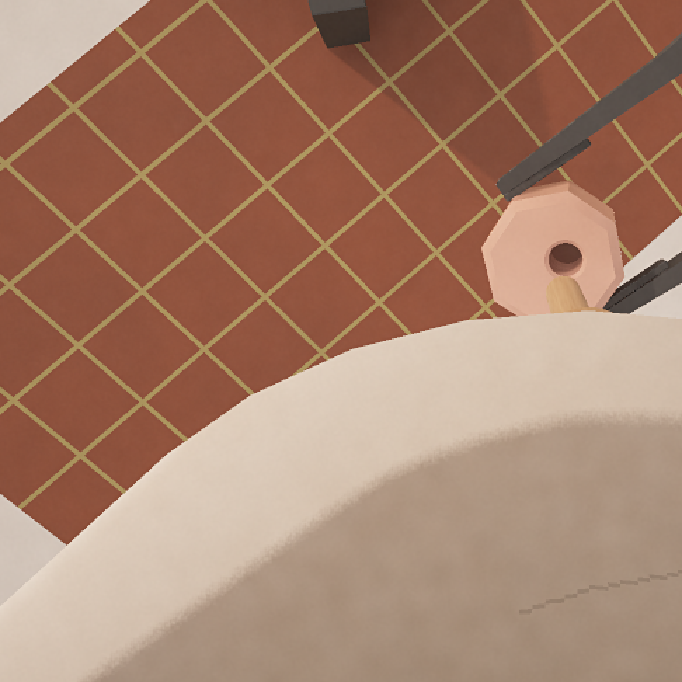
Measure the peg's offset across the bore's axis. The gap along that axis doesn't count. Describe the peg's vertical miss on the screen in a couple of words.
Too far down
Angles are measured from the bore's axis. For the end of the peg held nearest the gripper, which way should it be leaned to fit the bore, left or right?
left
